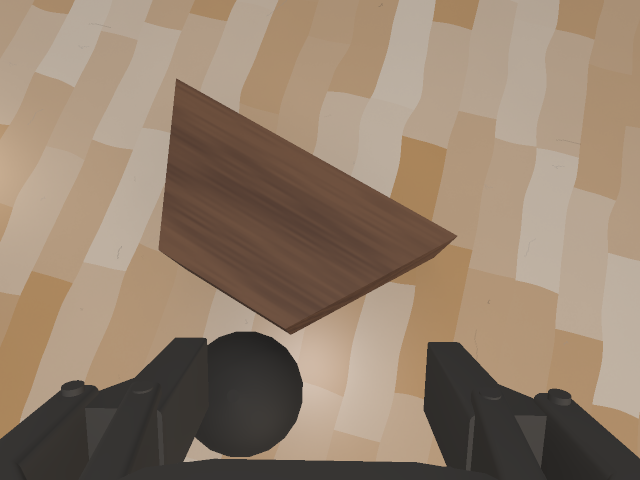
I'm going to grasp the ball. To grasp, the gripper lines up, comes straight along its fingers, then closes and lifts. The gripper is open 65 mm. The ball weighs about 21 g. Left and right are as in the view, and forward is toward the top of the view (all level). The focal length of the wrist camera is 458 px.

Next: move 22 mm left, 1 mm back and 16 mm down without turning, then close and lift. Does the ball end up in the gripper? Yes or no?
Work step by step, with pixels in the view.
Open fingertips: (152, 375) and (347, 378)
Their height above the table: 27 mm
Way in: clear.
The fingers overlap it by 16 mm from their tips.
Width at the pads: 39 mm
Once gripped, the pads press on it about 10° from head-on.
Weight: about 21 g
Center of mass: (243, 391)
The pads can hold that.
Answer: Yes

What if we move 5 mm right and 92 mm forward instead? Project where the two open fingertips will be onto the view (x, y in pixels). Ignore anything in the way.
(239, 99) and (424, 103)

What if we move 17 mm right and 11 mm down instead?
(270, 372) and (471, 376)
